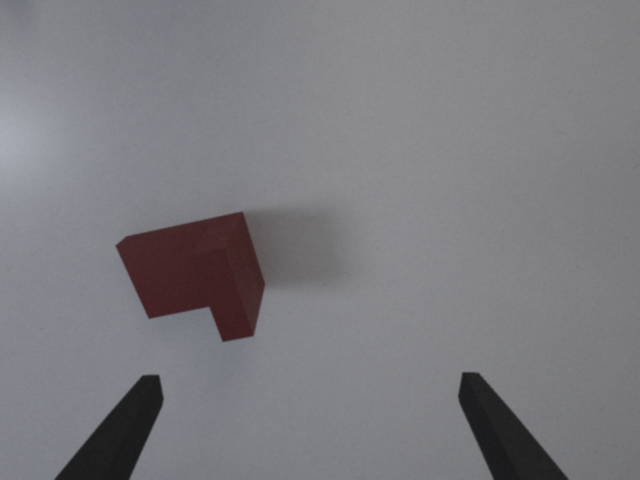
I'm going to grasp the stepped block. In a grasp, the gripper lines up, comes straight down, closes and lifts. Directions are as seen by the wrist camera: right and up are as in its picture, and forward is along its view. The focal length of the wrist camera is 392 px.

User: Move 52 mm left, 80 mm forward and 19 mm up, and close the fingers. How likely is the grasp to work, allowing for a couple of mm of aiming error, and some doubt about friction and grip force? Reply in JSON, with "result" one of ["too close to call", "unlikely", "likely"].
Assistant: {"result": "unlikely"}

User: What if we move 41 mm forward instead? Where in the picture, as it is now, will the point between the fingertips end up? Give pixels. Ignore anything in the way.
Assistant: (313, 350)

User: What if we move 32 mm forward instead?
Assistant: (313, 356)
